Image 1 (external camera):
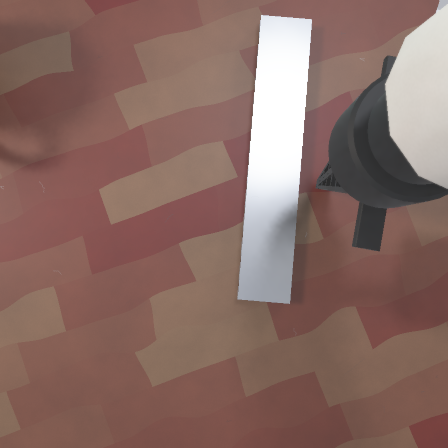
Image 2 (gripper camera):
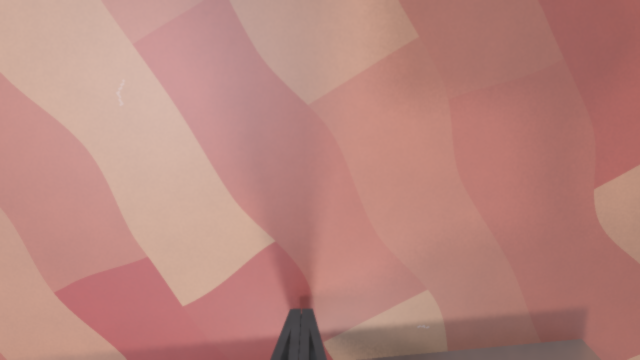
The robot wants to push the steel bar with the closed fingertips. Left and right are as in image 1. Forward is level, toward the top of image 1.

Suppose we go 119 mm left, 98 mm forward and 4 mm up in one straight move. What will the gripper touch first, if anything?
The steel bar
